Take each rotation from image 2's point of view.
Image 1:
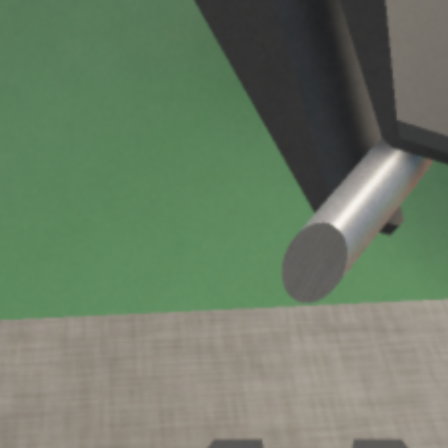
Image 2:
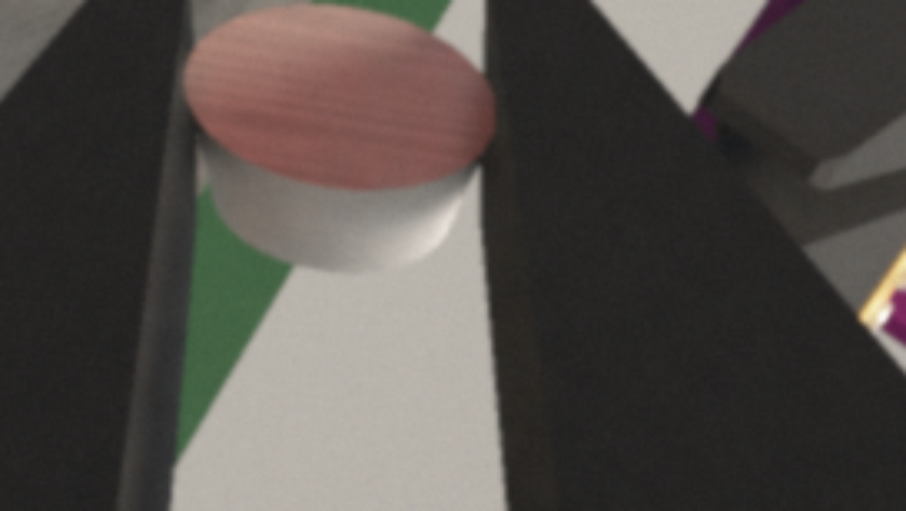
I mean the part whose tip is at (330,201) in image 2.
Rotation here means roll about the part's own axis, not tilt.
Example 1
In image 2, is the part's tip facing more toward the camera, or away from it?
away
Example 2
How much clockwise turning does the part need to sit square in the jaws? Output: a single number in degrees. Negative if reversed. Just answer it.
-9
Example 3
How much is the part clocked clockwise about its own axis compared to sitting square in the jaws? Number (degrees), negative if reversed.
+9
